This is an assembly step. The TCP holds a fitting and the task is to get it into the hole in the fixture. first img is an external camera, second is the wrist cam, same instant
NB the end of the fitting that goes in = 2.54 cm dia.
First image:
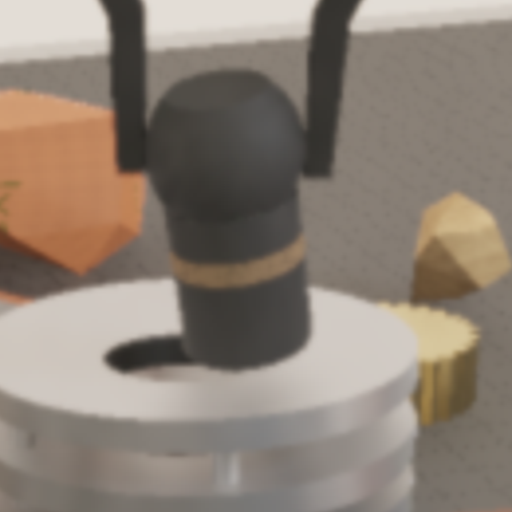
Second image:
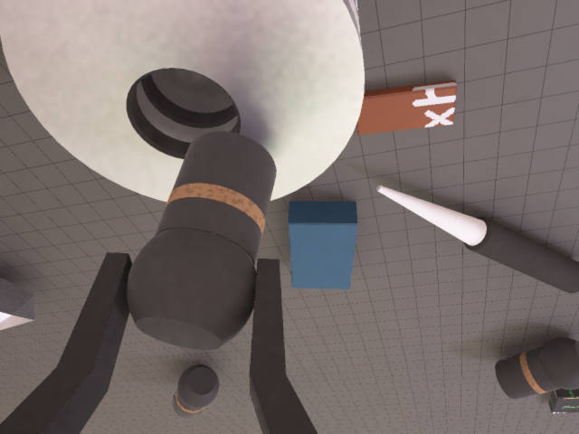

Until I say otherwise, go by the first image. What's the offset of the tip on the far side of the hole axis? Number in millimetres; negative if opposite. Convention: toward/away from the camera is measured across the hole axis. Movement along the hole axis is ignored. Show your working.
The first image: tip at (249, 343), hole at (180, 357)
The second image: tip at (233, 161), hole at (184, 118)
Let g be the gap along the axis, d the offset away from the first image's camera, and s the offset to the right in the first image
s ≈ 13.5 mm
In the first image it looks 2.4 mm out along the axis: 0.95 g + 0.31 d = 2.4
In the second image it looks 6.9 mm out along the axis: 0.65 g - 0.71 d - 0.27 s = 6.9
Solving: g = 5.7 mm, d = -9.7 mm
Final answer: -9.7

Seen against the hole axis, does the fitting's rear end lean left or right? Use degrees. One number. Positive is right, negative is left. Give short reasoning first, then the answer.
Tip at (249, 343)
50 mm back along its center line: (216, 91)
If it were straight, that would be at (250, 78)
The difference has a component of 34.0 px left
At about 5.49 px/mm, that's 34.0 / 5.49 = 6.2 mm
Its rear end leans asin(6.2 / 50) = 7° that way, so its tip points right
Final answer: -7

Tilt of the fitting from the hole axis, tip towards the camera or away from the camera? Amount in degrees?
7° away
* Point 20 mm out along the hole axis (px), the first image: (179, 257)
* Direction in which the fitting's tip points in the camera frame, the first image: [0.16, 0.79, 0.59]
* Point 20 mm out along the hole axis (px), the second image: (168, 169)
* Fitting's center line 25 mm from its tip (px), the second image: (209, 237)
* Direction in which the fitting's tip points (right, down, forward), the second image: [0.17, -0.83, 0.54]
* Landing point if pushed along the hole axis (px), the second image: (235, 148)
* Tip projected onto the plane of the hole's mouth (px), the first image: (249, 371)
